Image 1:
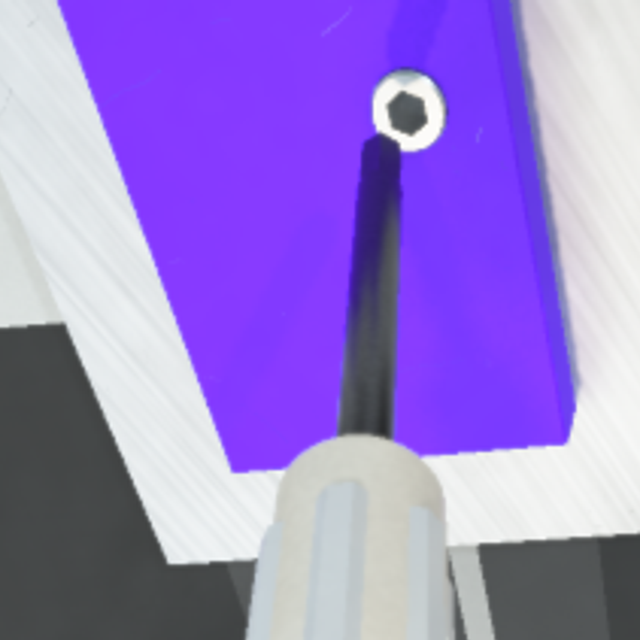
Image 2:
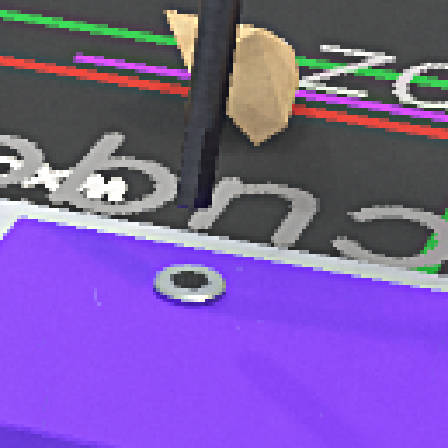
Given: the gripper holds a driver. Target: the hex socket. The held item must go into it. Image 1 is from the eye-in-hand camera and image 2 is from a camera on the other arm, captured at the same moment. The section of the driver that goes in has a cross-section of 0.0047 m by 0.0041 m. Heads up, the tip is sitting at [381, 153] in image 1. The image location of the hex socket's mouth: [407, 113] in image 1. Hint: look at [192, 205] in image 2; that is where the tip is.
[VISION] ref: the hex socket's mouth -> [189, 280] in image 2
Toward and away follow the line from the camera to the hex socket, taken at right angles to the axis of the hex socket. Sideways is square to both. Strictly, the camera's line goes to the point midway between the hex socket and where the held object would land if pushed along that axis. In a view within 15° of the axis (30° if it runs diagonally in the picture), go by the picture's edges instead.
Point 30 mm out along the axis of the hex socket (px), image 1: [344, 237]
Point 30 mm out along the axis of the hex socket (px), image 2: [205, 49]
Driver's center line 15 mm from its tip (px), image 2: [210, 82]
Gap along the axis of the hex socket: 10 mm
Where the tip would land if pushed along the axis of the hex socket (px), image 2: [187, 282]
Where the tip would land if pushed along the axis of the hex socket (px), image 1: [401, 113]
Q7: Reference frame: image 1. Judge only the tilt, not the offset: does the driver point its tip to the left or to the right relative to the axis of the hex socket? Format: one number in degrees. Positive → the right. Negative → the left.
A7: -9
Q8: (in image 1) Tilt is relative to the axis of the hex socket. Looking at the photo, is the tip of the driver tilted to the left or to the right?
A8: To the left.
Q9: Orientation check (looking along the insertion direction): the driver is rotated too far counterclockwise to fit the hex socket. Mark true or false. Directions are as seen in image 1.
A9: False
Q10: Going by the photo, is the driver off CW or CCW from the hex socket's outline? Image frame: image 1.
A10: It's off 13° CW.
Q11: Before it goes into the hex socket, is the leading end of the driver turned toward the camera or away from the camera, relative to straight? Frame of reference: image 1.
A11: away
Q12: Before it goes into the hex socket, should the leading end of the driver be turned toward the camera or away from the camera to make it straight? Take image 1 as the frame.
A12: toward
